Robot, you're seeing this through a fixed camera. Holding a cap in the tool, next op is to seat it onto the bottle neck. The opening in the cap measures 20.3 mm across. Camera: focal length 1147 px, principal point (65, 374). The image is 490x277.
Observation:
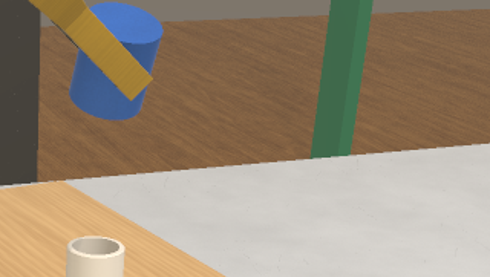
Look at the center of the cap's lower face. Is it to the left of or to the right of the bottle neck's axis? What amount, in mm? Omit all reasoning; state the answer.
Right, 0.7 mm
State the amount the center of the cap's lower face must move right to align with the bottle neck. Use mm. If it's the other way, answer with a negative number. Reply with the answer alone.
-0.7
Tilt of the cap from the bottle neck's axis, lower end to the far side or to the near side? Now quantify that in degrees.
Far side, 18 degrees
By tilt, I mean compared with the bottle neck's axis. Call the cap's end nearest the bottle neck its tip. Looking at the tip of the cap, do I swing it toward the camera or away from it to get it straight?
Toward
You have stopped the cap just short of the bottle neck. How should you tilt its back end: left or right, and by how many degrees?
Left, 10°
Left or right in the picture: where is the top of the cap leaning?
Right
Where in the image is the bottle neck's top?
(95, 246)
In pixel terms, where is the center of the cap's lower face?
(105, 99)
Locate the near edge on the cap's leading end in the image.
(102, 119)
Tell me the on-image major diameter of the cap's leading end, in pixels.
74 px
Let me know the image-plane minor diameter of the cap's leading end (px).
39 px
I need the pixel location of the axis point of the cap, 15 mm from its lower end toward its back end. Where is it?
(115, 57)
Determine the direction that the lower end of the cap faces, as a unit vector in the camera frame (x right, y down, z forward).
[-0.20, 0.69, 0.70]
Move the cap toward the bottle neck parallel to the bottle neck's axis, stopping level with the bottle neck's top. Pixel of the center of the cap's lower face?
(98, 245)
